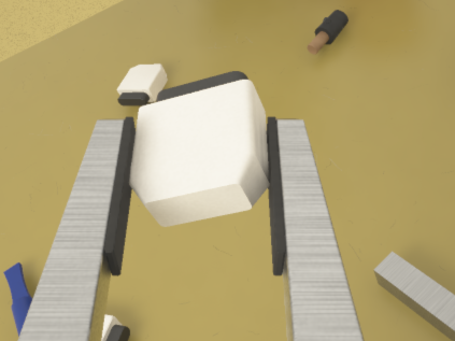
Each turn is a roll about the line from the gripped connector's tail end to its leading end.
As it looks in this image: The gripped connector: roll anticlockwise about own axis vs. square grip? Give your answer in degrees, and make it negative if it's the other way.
20

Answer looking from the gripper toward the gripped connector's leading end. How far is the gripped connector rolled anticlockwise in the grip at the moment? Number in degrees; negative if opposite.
20

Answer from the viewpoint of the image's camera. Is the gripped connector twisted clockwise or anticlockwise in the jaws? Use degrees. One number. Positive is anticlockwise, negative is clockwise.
20
